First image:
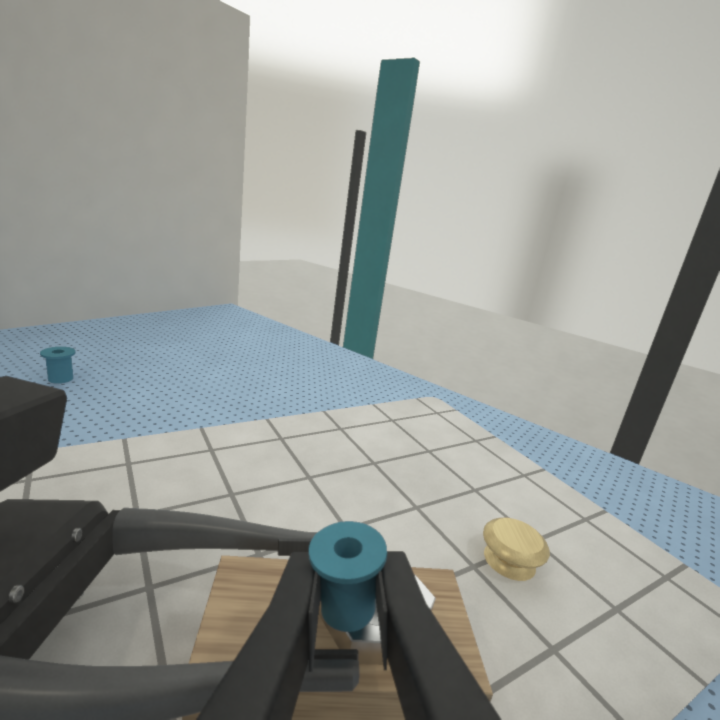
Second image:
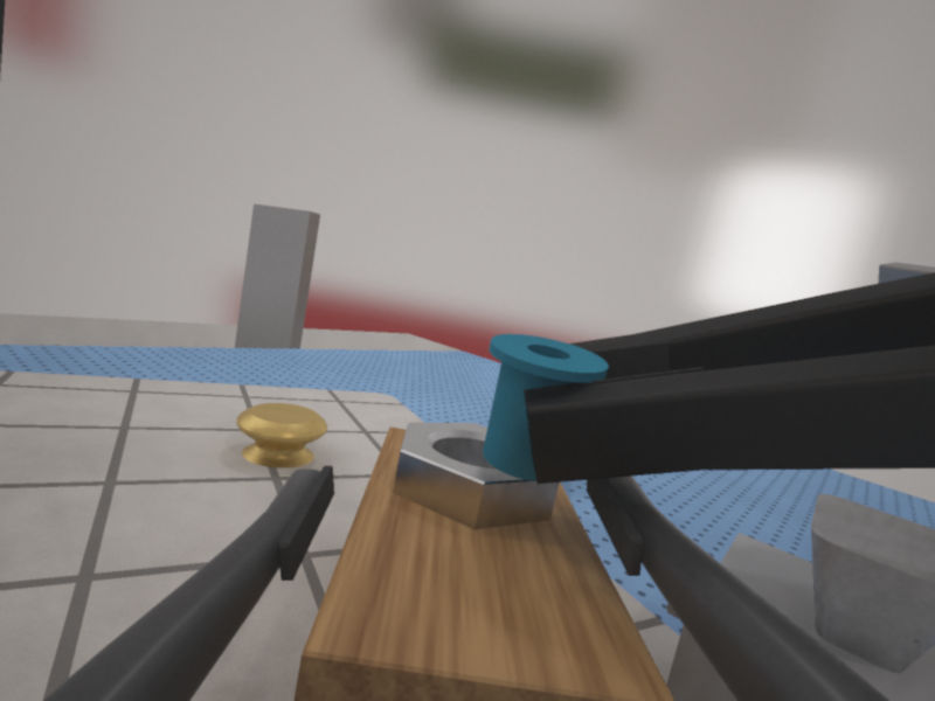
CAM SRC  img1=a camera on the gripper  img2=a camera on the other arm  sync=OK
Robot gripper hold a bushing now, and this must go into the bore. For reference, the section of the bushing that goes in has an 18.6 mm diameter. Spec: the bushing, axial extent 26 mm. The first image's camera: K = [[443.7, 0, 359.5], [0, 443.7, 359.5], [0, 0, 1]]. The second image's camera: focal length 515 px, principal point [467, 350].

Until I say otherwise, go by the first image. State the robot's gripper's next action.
Tilt the bushing's upper end 7° right, pivoting on its bottom. Move the bushing 9.8 mm right and 11.4 mm farther from the camera. Then slide it straight in.
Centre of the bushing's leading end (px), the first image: [348, 607]
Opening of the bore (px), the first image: [378, 594]
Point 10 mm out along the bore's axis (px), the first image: [383, 573]
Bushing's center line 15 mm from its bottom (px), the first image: [348, 573]
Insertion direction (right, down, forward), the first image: [-0.14, 0.93, 0.34]
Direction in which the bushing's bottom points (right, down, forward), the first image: [-0.01, 0.94, 0.34]
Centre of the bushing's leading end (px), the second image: [523, 458]
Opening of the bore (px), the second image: [478, 447]
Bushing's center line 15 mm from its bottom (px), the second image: [537, 397]
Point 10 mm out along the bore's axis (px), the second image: [486, 409]
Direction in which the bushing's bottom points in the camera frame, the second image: [-0.18, 0.95, 0.27]
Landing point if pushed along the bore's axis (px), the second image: [520, 472]
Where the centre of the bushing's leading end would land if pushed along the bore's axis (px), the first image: [346, 614]
